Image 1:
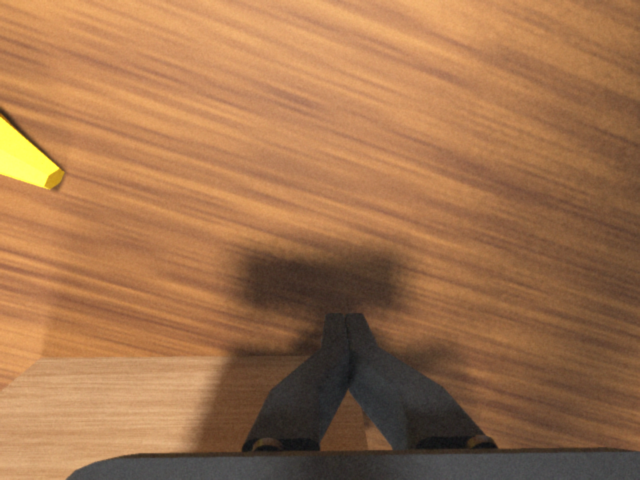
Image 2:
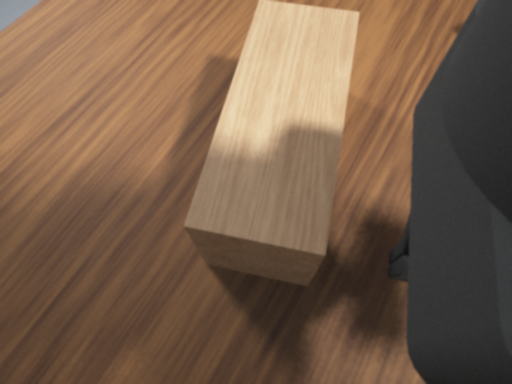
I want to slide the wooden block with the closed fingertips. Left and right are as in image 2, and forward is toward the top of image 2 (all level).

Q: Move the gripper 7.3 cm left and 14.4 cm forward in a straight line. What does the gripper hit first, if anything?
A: The wooden block
